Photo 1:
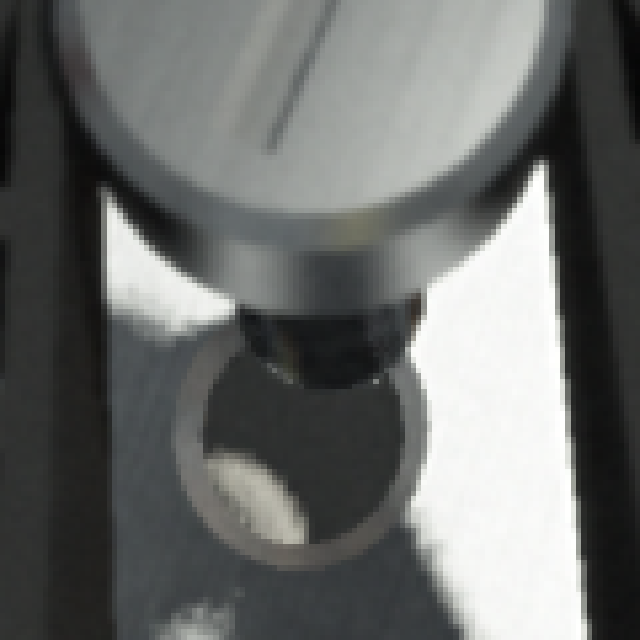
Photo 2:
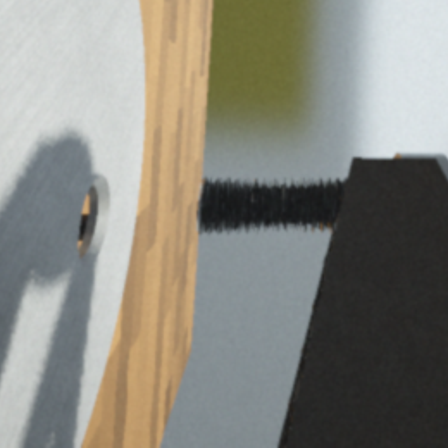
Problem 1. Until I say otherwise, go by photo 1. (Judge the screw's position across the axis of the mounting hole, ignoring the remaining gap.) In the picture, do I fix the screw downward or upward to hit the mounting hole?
Fix it downward in the picture.
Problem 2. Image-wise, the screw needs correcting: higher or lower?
Lower
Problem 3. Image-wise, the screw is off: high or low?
High
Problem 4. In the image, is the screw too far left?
No
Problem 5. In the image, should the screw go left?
Yes
